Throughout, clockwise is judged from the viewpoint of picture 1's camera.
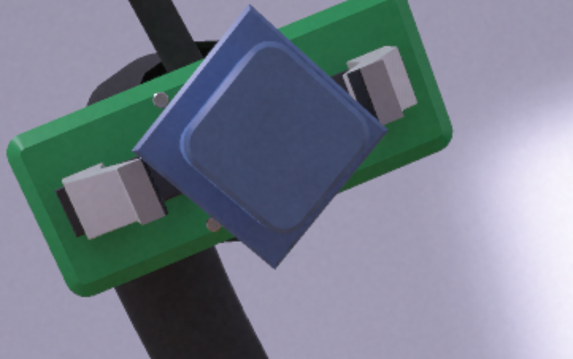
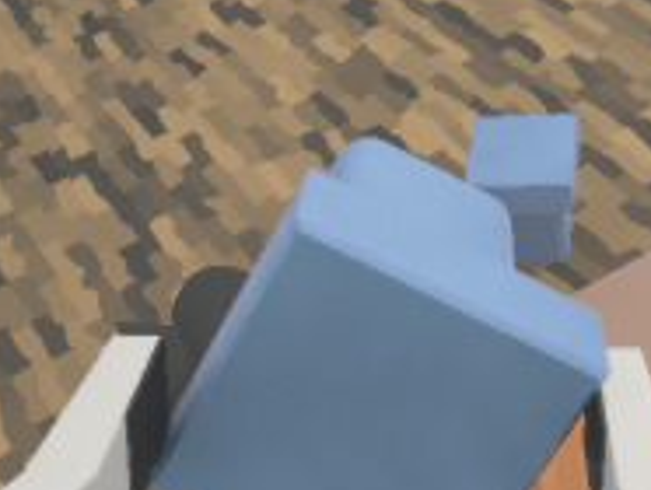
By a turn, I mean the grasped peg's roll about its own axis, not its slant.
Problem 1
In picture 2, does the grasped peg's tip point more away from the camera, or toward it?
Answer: Away
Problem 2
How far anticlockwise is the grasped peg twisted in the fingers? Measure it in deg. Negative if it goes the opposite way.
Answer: 27.7
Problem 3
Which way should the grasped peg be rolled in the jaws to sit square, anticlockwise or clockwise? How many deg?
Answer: Clockwise, 27.7°
